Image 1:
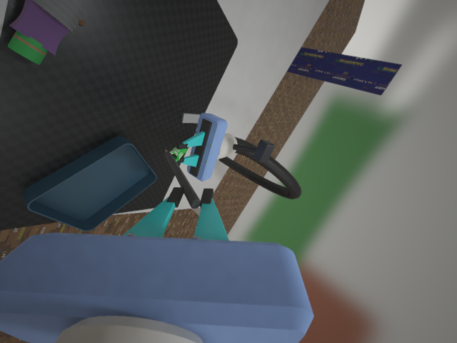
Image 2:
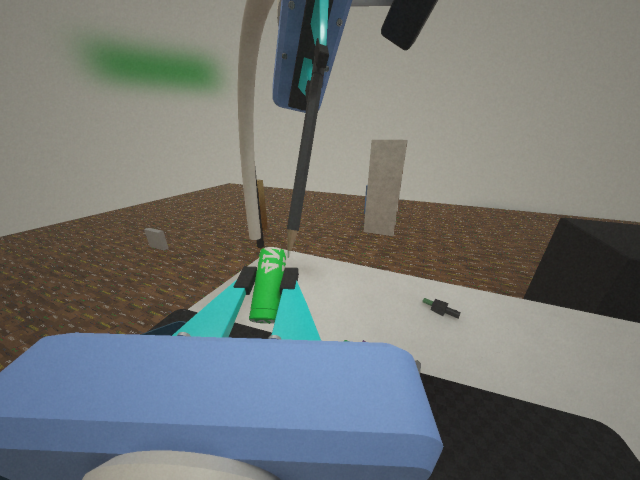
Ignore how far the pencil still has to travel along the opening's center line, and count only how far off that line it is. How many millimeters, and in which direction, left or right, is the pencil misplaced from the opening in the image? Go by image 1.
10 mm, left

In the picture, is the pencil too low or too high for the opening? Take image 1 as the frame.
It's too high in the picture.

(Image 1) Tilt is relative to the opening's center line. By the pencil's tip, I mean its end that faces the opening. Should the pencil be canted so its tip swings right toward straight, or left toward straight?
Right

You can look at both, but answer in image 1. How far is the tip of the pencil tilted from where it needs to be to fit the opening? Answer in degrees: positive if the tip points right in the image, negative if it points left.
-30°
